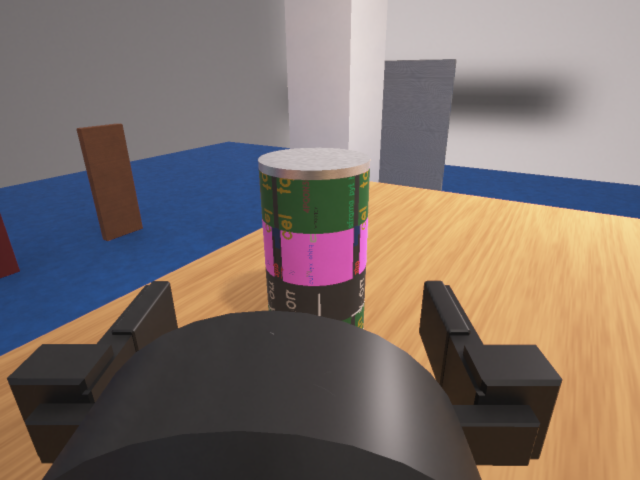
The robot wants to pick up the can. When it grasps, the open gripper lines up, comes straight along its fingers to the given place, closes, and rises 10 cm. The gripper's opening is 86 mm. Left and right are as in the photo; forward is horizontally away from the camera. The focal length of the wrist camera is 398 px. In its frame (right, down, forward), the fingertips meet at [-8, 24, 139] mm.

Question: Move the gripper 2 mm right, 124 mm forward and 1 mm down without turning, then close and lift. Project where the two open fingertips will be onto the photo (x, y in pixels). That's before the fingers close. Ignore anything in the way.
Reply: [242, 203] and [377, 202]

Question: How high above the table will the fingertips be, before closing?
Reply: 92 mm

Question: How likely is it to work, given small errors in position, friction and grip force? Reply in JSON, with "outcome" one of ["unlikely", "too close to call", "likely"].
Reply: {"outcome": "likely"}

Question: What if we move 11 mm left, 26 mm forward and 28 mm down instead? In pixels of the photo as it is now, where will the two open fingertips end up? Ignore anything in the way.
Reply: [179, 331] and [376, 331]

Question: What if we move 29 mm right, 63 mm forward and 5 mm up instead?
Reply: [275, 228] and [451, 227]

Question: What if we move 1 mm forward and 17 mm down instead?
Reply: [183, 345] and [416, 345]

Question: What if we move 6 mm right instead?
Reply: [192, 307] and [438, 307]

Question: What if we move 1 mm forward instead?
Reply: [175, 306] and [420, 306]

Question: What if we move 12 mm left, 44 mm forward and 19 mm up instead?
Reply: [174, 214] and [373, 214]

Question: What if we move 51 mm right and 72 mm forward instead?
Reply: [320, 230] and [488, 229]
